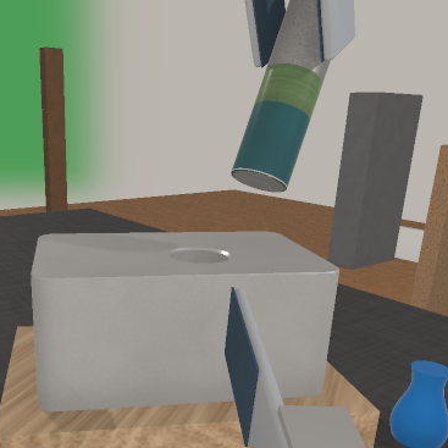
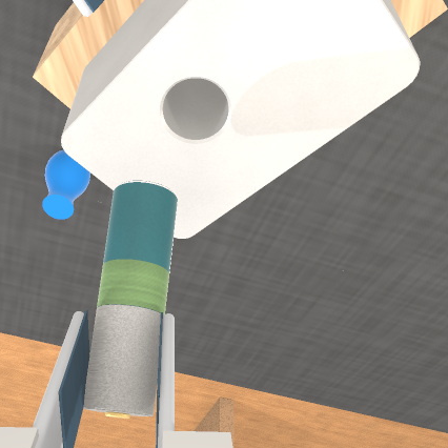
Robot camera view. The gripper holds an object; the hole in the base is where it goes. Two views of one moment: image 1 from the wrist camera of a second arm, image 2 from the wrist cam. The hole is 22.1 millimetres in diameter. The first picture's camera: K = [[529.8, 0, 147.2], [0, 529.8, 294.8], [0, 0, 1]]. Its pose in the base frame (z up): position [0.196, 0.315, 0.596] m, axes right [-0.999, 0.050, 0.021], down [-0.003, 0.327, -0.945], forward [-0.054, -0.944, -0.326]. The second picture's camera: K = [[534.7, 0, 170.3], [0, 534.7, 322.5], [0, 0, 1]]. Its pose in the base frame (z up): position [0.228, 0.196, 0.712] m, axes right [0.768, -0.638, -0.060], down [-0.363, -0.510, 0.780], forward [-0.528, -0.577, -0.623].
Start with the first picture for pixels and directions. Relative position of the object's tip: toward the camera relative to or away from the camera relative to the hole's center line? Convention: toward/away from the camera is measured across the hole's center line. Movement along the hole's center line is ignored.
Away

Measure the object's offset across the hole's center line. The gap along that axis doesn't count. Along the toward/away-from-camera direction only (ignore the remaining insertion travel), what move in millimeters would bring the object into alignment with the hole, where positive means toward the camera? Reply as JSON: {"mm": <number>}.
{"mm": 5}

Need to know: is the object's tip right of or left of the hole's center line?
Right

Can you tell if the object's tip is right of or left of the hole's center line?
Right

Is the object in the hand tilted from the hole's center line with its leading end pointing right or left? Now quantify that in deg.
Left, 15 degrees

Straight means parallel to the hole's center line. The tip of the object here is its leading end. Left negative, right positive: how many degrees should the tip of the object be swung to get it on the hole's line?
15°

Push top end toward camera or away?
toward

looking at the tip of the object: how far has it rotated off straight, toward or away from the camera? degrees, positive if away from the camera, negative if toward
-22°
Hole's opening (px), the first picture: (199, 254)
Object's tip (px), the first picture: (258, 182)
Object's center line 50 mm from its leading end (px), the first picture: (302, 52)
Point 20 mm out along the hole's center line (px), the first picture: (202, 201)
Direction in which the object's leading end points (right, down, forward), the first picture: [-0.32, 0.95, -0.01]
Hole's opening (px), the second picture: (195, 112)
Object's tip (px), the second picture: (145, 195)
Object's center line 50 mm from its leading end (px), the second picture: (126, 346)
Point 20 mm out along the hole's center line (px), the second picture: (193, 146)
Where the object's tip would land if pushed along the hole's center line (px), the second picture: (152, 147)
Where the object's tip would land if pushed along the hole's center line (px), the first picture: (251, 254)
